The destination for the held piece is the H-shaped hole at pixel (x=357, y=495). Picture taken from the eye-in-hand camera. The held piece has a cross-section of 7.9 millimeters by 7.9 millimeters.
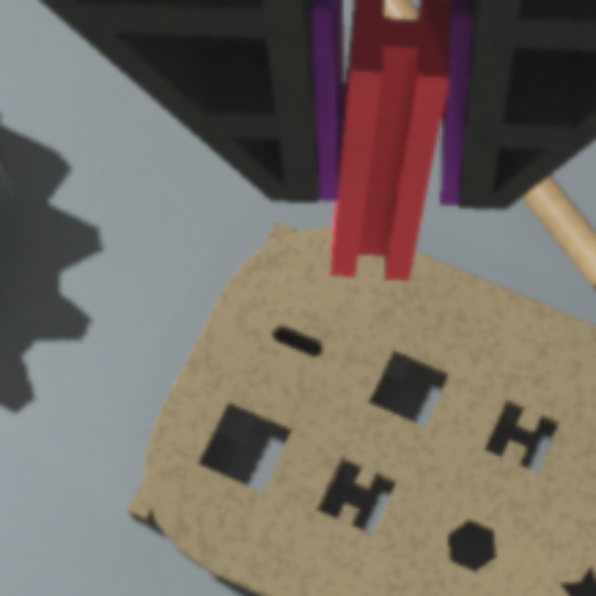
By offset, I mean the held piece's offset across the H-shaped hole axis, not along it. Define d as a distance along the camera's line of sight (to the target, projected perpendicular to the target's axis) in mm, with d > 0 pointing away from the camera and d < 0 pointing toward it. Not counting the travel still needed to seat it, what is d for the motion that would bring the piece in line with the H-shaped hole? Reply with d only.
-6
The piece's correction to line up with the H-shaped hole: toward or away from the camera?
Toward
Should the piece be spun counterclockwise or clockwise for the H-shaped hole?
Clockwise
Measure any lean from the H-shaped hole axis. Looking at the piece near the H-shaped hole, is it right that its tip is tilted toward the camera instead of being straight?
Yes
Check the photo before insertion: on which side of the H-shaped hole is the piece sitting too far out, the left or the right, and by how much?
The right, 4 mm
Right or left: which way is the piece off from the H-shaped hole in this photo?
It's off to the right.
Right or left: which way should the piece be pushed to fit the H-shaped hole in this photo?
It should be pushed to the left.
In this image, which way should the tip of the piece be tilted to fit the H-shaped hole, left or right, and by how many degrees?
Right, 6 degrees
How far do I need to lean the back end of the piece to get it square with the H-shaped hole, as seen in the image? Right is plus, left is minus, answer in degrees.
-6°
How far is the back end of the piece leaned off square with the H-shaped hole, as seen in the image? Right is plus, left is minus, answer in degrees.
6°
